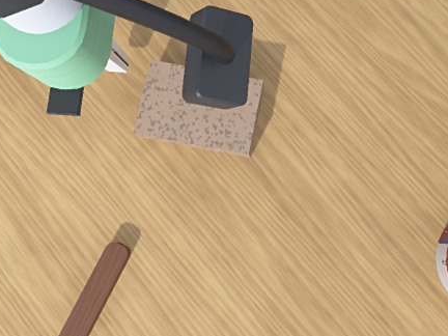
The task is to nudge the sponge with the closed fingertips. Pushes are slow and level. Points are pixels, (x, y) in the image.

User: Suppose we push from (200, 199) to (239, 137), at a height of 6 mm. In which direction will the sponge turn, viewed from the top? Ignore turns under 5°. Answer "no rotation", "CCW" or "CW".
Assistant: CCW
